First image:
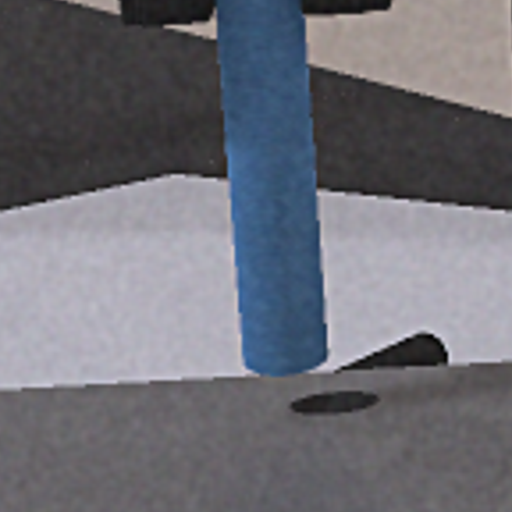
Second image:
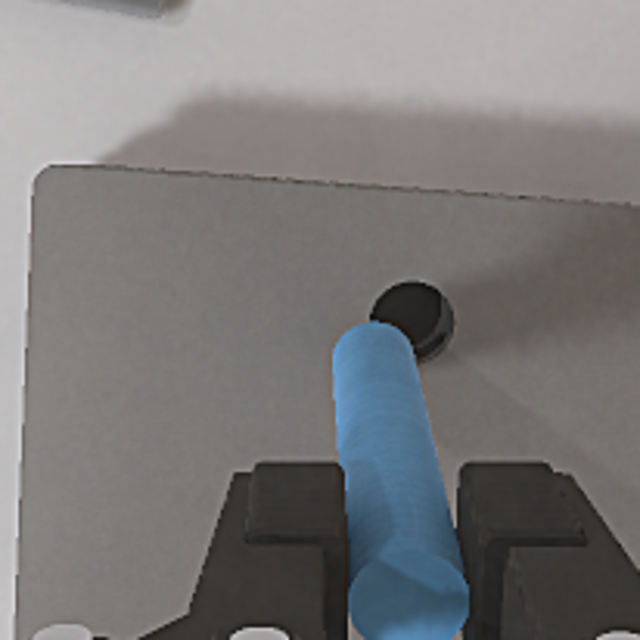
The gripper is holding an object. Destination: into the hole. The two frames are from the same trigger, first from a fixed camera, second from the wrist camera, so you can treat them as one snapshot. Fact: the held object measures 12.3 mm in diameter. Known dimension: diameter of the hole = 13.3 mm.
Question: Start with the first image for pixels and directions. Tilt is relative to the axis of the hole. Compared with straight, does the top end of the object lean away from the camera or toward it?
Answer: toward
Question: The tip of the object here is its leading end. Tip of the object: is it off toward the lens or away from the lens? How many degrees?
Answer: Away from the lens, 12°
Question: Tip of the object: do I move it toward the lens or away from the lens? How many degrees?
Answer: Toward the lens, 12°
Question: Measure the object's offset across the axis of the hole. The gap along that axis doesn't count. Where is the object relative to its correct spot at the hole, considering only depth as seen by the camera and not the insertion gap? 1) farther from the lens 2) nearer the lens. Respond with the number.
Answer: 2
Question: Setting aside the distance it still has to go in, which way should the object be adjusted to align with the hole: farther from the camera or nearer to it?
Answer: Farther
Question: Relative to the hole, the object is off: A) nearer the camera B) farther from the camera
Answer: A
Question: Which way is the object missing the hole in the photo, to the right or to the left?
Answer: It's missing it to the left.
